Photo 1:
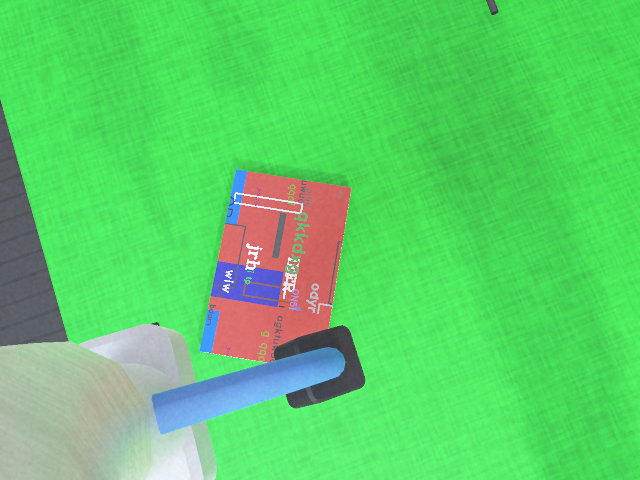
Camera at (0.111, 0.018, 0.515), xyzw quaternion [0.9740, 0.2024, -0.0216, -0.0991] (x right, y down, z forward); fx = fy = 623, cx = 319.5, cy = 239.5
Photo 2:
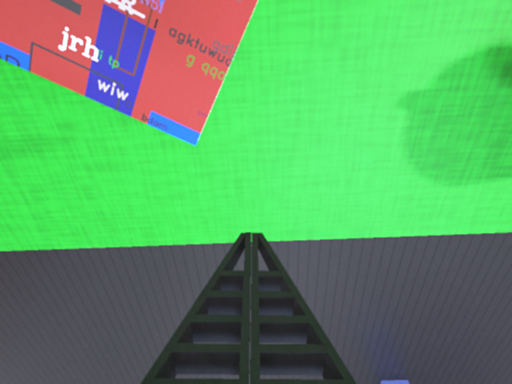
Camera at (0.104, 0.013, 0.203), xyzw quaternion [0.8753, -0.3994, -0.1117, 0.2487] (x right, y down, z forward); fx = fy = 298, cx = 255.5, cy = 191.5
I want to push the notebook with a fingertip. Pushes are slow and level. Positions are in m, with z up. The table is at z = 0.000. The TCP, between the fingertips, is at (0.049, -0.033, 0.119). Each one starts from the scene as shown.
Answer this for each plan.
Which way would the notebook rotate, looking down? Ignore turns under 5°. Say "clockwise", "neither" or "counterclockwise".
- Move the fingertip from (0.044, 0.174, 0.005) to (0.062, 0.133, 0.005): clockwise
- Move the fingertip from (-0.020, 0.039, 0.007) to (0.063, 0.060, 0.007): counterclockwise
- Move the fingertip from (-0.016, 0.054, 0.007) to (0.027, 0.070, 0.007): neither
